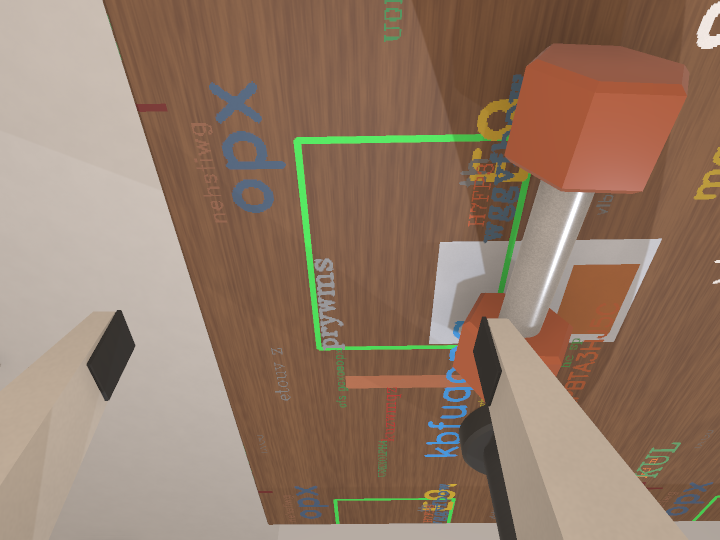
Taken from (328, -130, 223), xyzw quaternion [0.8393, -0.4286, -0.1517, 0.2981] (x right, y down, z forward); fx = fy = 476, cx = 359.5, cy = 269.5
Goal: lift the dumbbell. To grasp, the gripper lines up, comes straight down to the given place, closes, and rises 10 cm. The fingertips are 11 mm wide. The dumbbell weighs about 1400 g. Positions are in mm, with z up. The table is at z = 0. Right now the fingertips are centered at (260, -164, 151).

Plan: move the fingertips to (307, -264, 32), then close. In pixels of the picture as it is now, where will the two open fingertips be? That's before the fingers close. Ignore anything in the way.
(494, 162) and (664, 166)

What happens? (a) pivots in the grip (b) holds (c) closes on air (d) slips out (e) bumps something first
d
